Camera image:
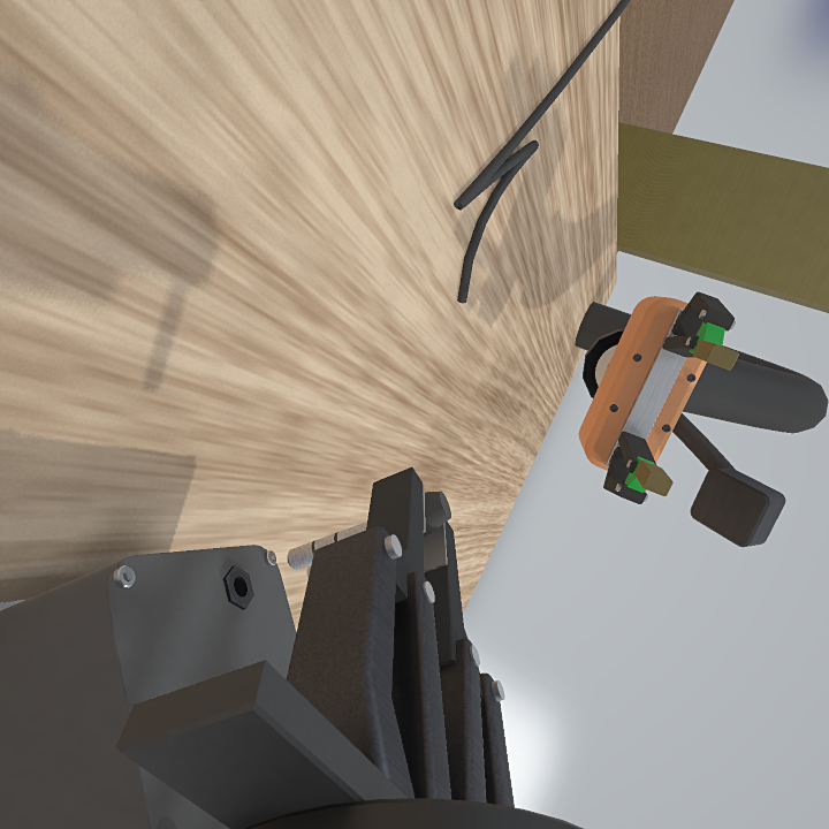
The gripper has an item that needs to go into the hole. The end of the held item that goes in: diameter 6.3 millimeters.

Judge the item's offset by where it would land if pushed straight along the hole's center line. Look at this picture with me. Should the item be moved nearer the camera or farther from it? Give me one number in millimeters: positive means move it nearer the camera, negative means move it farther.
-3 mm
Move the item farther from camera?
Yes
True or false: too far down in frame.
False
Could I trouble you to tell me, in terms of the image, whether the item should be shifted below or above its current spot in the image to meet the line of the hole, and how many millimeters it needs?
Below, 2 mm
